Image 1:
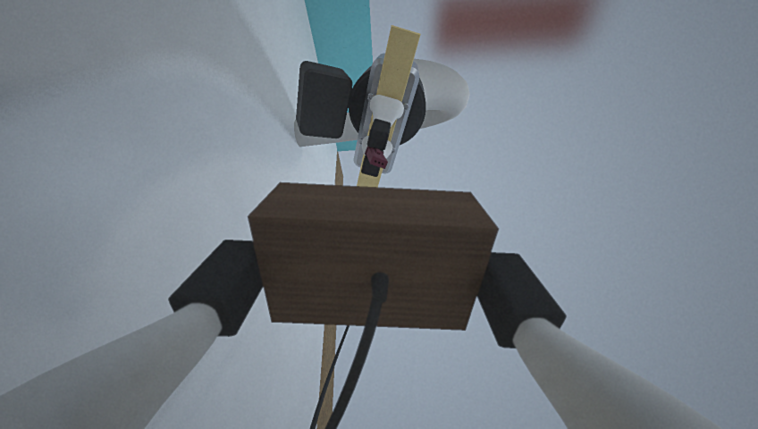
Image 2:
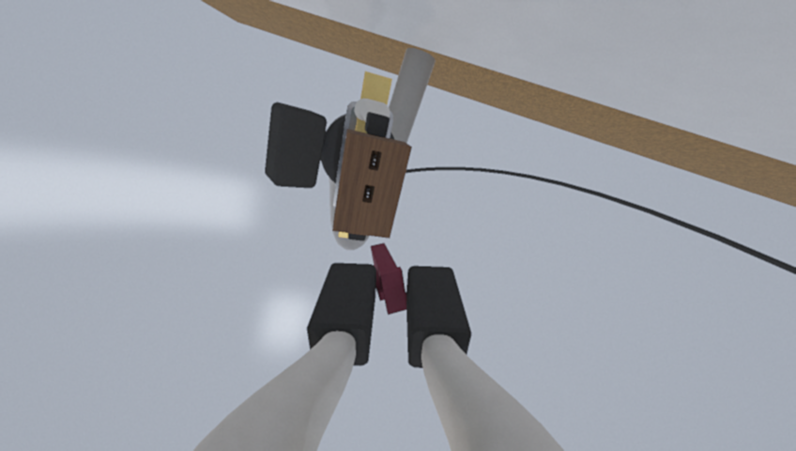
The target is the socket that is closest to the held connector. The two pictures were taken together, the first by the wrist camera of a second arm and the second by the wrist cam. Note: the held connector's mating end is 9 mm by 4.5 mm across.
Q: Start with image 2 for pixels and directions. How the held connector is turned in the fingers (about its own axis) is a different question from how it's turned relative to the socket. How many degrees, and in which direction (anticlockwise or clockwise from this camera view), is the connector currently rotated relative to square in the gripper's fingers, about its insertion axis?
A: 11°, anticlockwise
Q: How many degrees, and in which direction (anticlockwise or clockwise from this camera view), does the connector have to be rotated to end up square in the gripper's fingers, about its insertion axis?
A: 11°, clockwise
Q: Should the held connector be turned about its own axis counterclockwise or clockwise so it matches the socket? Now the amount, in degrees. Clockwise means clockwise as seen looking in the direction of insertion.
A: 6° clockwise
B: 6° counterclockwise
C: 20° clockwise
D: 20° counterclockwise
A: C
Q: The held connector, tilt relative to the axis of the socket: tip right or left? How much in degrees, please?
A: left, 5°
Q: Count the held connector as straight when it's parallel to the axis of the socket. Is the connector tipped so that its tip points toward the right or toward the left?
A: Its tip points toward the left.
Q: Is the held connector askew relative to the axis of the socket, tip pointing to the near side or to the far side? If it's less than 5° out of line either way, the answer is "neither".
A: far side
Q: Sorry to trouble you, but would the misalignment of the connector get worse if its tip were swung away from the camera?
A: Yes
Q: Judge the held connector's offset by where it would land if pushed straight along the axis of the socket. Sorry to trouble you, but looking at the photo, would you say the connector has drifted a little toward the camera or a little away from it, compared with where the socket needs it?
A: toward
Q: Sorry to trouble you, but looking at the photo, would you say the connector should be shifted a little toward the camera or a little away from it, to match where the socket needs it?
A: away
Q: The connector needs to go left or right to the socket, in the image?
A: Right
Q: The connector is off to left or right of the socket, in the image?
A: Left
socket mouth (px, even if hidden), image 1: [380, 234]
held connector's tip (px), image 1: [379, 162]
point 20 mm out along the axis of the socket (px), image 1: [380, 205]
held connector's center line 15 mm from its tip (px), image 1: [375, 155]
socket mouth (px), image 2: [368, 194]
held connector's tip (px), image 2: [379, 257]
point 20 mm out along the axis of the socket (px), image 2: [371, 207]
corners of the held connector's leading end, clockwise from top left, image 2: [369, 245], [384, 242], [389, 268], [375, 272]
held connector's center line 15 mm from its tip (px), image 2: [389, 280]
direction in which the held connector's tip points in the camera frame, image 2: [-0.23, -0.27, 0.93]
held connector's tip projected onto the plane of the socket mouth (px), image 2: [365, 191]
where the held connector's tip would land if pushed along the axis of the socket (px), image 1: [377, 229]
